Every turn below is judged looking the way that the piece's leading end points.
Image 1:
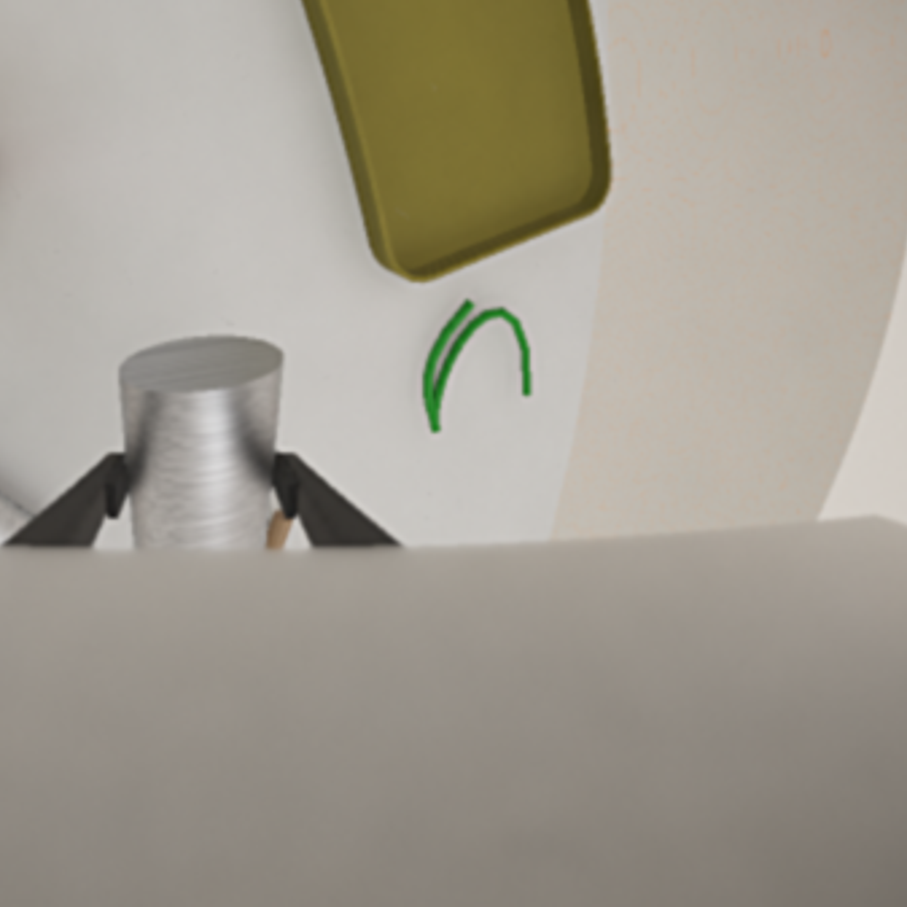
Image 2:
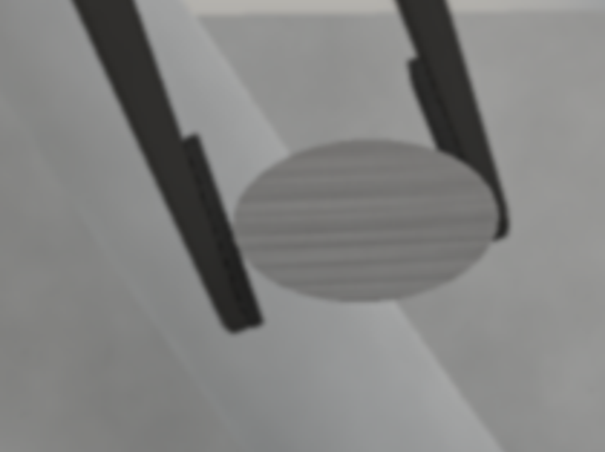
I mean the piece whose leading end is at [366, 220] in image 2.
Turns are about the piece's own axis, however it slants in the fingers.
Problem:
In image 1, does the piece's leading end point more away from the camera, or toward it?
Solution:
away
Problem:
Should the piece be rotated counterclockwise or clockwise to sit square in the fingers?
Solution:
clockwise
